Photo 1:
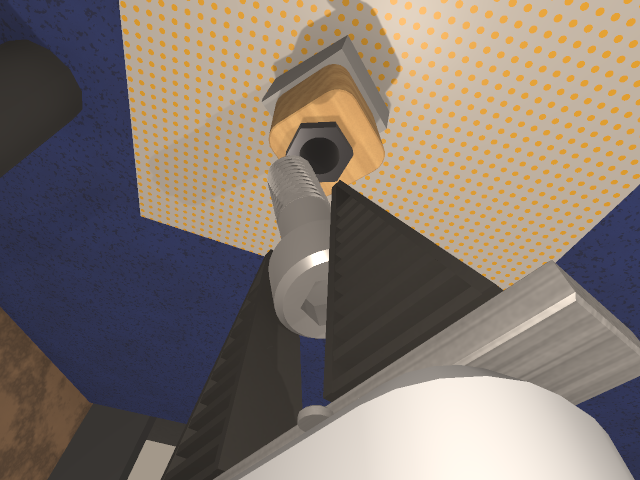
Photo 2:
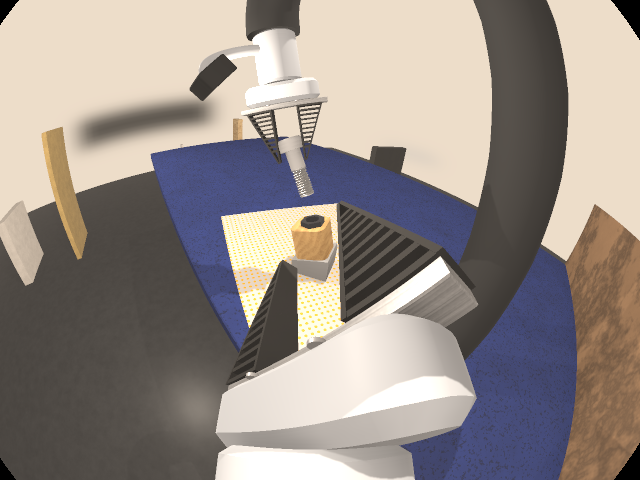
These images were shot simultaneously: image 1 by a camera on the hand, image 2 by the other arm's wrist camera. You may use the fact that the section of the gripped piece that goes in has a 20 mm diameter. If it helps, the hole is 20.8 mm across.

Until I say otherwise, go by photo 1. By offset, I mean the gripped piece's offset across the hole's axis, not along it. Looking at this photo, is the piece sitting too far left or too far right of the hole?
It's sitting too far left.

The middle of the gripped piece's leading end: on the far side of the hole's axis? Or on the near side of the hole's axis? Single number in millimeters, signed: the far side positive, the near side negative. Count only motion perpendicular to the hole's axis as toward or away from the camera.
-10.7

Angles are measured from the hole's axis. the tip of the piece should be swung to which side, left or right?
right

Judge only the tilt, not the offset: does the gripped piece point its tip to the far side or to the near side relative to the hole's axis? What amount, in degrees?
Far side, 4°

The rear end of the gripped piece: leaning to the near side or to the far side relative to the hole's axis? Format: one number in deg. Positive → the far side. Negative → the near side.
-4
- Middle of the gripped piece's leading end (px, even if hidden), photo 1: (290, 176)
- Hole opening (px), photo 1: (319, 156)
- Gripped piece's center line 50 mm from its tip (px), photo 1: (313, 243)
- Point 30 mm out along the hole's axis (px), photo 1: (320, 185)
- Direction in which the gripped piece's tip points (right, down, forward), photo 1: [-0.19, -0.53, 0.83]
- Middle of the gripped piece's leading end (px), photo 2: (307, 194)
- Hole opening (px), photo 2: (312, 219)
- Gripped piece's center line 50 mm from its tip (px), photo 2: (295, 158)
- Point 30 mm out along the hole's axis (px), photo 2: (309, 199)
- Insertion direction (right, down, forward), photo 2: [0.13, 0.87, 0.48]
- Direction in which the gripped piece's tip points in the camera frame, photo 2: [0.30, 0.88, 0.36]
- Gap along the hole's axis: 42.2 mm
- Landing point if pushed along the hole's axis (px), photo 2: (311, 224)
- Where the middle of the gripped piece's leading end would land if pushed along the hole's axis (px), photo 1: (294, 135)
